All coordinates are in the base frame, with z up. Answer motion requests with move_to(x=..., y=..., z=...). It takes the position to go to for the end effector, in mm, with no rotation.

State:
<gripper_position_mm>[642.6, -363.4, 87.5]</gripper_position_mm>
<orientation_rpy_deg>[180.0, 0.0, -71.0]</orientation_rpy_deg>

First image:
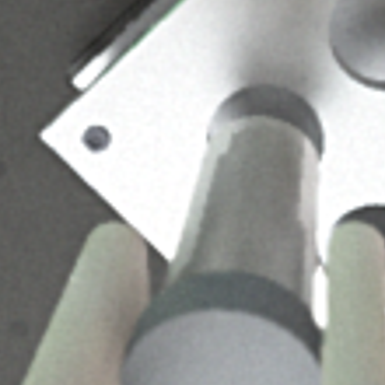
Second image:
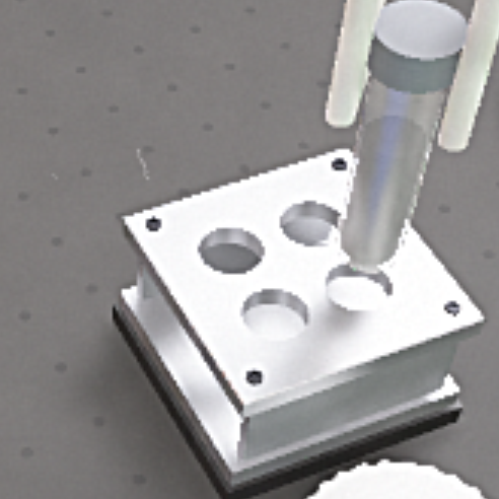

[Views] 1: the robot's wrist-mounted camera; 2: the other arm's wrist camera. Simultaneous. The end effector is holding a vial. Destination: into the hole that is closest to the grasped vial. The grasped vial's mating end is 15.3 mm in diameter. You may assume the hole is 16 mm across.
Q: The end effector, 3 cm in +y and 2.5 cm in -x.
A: move_to(x=617.6, y=-333.4, z=87.5)
